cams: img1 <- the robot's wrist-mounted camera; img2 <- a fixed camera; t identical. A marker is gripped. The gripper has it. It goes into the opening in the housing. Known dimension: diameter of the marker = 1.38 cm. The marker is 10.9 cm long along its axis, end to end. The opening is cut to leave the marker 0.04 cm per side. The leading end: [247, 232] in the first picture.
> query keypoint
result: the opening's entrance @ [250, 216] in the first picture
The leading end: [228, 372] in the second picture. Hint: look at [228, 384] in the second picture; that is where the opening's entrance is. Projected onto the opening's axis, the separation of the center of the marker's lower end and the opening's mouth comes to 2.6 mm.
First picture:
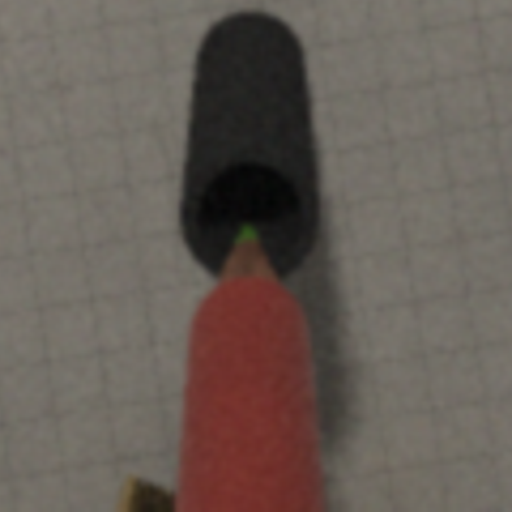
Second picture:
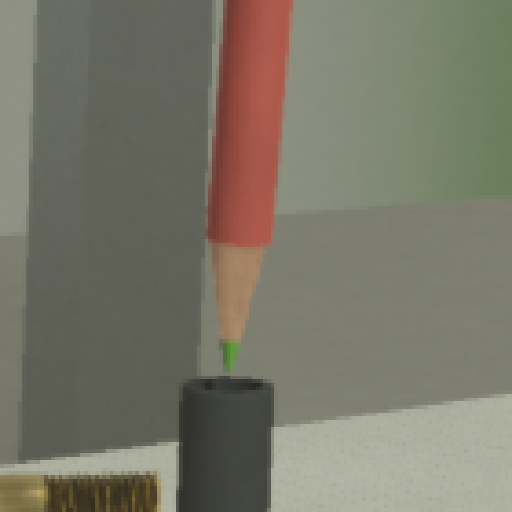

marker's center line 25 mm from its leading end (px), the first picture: [248, 324]
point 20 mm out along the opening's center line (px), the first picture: [249, 300]
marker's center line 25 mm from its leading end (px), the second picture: [237, 255]
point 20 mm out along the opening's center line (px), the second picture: [232, 290]
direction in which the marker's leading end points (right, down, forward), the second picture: [-0.11, 0.98, 0.16]
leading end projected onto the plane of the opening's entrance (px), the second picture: [227, 384]
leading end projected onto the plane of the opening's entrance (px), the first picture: [247, 222]
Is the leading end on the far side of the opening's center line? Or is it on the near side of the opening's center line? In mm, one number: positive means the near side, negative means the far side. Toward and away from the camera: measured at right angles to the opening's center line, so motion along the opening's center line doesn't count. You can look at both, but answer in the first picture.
-0.8
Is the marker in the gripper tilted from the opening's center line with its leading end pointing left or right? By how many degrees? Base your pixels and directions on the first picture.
0°
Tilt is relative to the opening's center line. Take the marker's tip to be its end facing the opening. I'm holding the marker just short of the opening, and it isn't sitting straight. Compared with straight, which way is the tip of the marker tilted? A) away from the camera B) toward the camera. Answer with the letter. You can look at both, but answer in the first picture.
A
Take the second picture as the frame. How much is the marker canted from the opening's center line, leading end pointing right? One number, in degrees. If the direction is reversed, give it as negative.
-2
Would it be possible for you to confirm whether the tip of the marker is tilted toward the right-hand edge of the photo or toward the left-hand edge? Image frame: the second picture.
It is tilted toward the left-hand edge.
